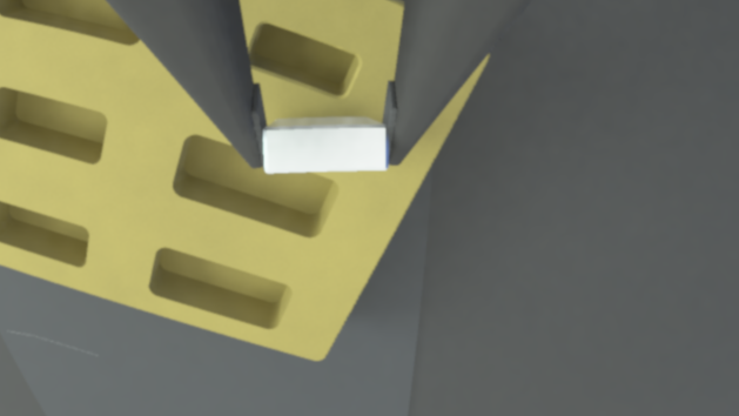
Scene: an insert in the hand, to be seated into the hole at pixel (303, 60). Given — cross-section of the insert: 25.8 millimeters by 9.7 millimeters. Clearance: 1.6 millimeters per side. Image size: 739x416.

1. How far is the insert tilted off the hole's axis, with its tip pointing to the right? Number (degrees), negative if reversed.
0
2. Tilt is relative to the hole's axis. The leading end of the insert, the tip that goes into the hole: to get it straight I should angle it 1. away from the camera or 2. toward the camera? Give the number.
2
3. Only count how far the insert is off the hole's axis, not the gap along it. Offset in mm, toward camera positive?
-20.8 mm
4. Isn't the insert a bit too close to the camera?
No
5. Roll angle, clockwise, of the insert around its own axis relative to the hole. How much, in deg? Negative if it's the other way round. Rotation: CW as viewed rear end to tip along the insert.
-23
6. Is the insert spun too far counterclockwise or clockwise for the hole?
Counterclockwise
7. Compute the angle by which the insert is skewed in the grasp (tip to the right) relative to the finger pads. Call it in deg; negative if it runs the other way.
-1
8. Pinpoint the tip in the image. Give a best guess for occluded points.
(322,134)
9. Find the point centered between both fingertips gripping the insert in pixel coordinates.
(325,154)
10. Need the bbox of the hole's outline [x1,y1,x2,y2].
[245, 21, 362, 99]
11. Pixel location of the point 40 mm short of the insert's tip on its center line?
(326,147)
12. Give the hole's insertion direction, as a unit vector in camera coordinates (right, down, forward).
[-0.01, -0.63, 0.77]
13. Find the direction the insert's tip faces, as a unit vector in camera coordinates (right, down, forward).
[-0.04, -0.40, 0.92]
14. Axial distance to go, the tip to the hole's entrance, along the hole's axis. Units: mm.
Can't tell exactly from nearly end-on: probably 0 to 12 mm. A side view would settle it.
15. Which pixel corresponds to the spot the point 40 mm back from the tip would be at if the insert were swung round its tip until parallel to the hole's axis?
(320,197)
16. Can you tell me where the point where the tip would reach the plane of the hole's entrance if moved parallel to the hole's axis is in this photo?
(322,132)
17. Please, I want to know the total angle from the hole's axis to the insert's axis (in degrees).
16 degrees
